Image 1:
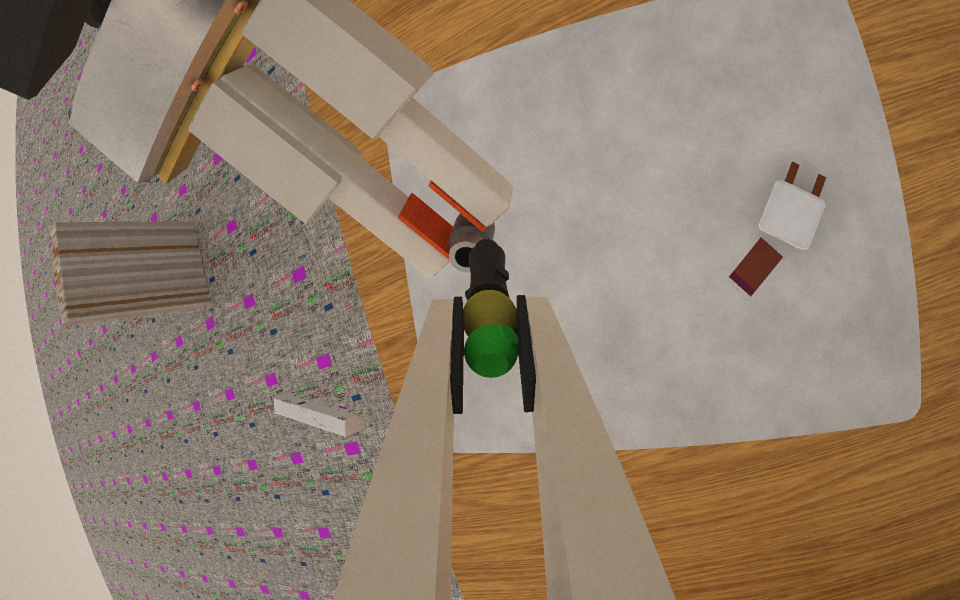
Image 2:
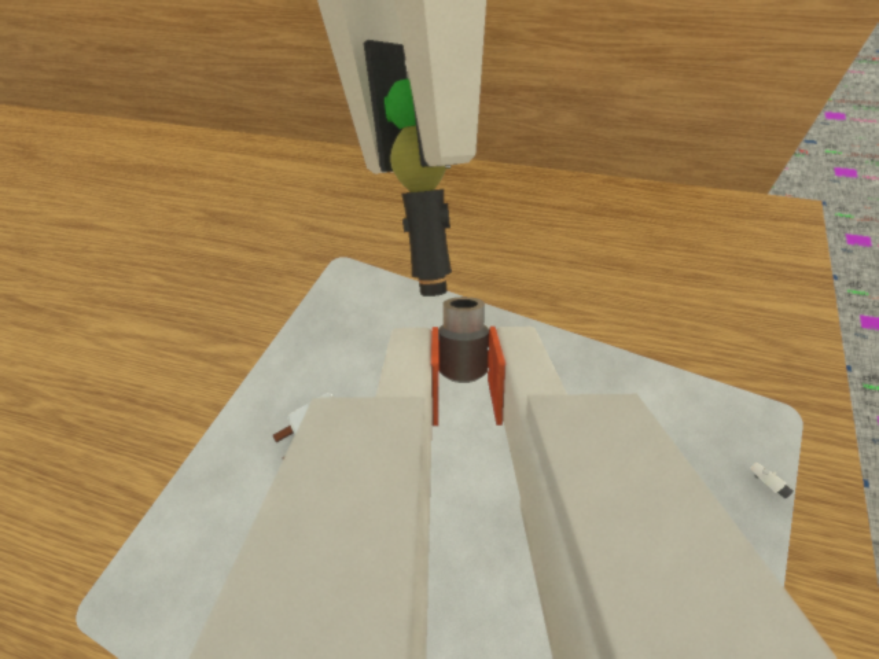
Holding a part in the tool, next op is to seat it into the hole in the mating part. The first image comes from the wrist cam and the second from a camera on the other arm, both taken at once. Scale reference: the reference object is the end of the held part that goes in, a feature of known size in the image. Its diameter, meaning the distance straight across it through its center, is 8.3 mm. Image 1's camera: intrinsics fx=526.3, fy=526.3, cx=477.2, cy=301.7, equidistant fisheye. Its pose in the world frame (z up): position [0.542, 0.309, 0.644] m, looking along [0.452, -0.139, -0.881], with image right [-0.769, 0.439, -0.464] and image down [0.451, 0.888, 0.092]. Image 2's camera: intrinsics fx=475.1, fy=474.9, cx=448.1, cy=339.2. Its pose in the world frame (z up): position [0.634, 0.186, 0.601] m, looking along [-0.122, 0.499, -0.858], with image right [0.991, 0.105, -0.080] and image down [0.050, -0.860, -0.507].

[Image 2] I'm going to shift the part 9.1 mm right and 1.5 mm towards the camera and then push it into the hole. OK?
Not yet. Tilt the part's rear end 5° right and 5° towards the camera, pivoting on its tip. Then make that move, and push it straight in.
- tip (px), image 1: (486, 249)
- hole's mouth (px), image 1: (466, 257)
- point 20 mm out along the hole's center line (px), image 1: (458, 290)
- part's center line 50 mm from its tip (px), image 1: (490, 346)
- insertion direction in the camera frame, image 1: [0.12, -0.59, 0.80]
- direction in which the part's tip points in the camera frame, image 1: [-0.01, -0.59, 0.81]
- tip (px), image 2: (433, 293)
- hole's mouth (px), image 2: (463, 303)
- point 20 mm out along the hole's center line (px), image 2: (464, 237)
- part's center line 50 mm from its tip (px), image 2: (413, 112)
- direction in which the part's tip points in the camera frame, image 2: [0.10, 0.94, 0.32]
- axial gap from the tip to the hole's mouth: 2.8 mm
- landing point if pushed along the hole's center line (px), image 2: (434, 302)
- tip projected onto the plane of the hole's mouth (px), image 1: (487, 244)

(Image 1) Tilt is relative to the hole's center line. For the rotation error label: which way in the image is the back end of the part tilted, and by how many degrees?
Right, 7°

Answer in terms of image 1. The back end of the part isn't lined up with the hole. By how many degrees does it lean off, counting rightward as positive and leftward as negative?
+7°

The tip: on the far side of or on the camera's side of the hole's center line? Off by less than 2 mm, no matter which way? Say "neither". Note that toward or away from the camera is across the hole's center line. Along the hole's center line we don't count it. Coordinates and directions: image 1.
camera's side

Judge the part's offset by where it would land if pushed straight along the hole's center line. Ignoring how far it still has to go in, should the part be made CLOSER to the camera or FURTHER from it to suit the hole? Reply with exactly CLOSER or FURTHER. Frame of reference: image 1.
FURTHER
